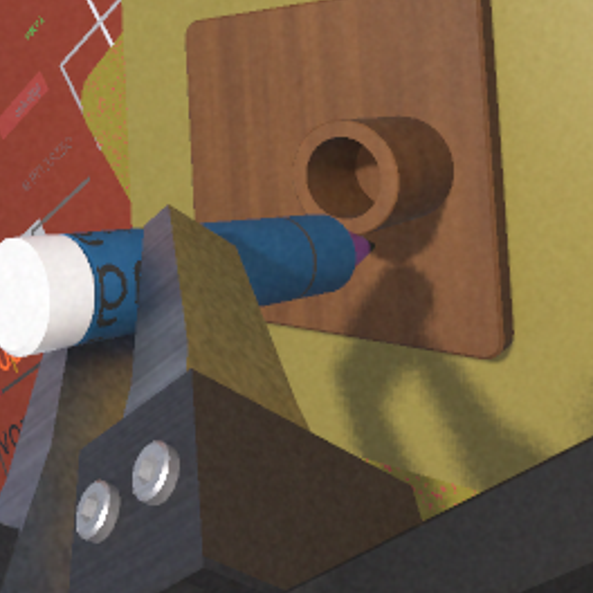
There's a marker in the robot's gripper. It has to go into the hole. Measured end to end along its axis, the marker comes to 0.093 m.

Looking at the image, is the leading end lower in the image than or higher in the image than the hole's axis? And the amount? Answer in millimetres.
16 mm lower
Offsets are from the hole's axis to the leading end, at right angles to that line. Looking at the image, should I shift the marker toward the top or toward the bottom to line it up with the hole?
Shift it toward the top of the image.
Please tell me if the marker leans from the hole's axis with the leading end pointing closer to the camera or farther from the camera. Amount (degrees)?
2 deg closer
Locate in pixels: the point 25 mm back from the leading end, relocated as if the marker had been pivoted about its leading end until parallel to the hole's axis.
[312, 265]
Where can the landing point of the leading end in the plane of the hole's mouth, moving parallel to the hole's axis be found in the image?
[377, 243]
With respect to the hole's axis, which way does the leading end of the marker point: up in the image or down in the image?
Down
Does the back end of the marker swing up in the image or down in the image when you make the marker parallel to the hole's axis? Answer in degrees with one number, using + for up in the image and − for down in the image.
-5
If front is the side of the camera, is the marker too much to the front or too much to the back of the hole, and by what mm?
Too much to the front, 4 mm.
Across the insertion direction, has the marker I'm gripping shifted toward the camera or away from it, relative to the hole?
It has shifted toward the camera.
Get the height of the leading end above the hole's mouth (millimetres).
3
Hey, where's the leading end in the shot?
[371, 245]
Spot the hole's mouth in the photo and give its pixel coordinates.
[342, 177]
